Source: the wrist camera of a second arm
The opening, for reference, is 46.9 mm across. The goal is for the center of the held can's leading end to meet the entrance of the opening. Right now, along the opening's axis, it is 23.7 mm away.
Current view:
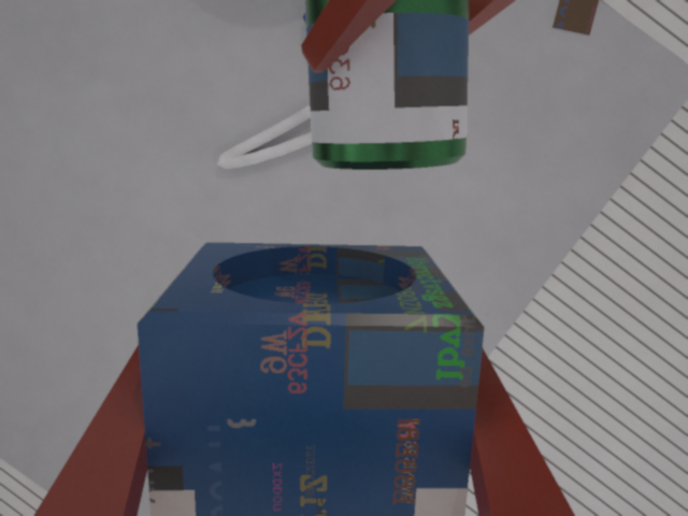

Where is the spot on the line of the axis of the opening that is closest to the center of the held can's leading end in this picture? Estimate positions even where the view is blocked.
x=317, y=167
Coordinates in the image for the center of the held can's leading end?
x=388, y=162
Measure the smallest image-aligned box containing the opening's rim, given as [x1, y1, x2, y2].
[212, 246, 416, 303]
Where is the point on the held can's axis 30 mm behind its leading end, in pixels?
x=386, y=35
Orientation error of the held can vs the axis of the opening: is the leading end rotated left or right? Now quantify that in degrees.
Right, 4°
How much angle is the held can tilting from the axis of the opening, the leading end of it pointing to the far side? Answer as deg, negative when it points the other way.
0
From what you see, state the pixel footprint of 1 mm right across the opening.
4.3
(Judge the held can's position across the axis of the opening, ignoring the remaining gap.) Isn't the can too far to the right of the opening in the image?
Yes
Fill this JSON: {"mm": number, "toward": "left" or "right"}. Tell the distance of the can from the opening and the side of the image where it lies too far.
{"mm": 17, "toward": "right"}
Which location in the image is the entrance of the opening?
x=315, y=270
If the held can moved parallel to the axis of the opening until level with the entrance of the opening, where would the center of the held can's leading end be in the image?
x=384, y=253
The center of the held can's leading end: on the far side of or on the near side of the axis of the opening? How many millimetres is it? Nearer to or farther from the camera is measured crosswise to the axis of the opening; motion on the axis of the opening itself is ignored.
Far side, 18 mm
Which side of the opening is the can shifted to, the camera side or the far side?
The far side, 18 mm.
